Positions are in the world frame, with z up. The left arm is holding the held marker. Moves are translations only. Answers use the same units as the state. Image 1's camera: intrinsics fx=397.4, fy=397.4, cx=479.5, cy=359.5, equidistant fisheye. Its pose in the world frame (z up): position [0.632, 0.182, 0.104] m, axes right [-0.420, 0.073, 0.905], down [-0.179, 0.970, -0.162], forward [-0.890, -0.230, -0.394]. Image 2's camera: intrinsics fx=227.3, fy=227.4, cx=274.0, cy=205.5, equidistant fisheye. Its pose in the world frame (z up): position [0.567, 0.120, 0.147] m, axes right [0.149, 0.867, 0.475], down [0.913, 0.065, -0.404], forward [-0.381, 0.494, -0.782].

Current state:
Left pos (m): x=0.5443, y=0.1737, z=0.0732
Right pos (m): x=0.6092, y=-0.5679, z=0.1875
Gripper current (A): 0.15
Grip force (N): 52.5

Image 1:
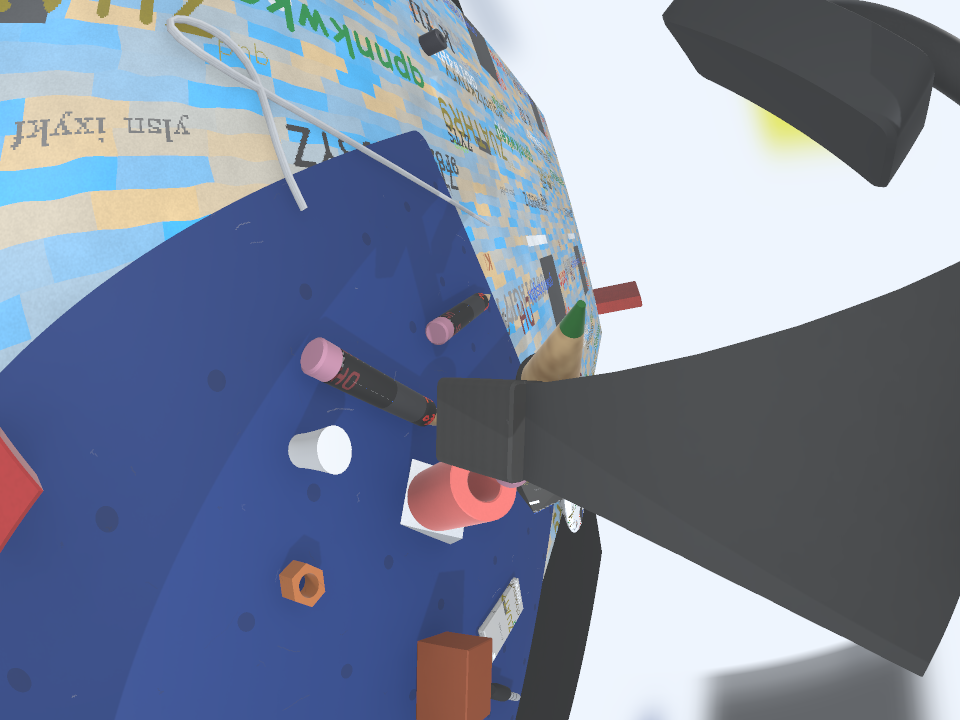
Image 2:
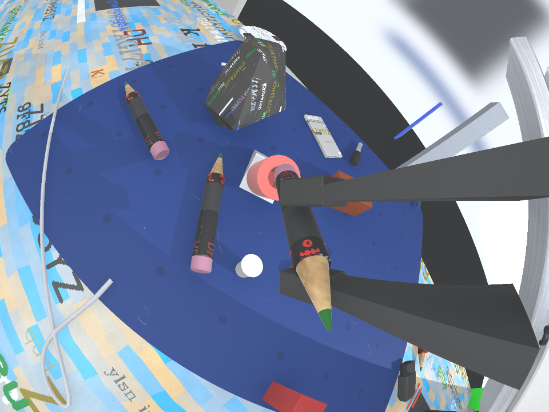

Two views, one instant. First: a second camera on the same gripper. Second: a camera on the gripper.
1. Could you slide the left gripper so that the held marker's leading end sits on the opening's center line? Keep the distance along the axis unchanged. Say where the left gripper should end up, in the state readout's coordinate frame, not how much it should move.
x=0.5463, y=0.1750, z=0.0724
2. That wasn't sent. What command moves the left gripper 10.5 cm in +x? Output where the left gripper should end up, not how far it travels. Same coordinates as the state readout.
x=0.6493, y=0.1737, z=0.0732
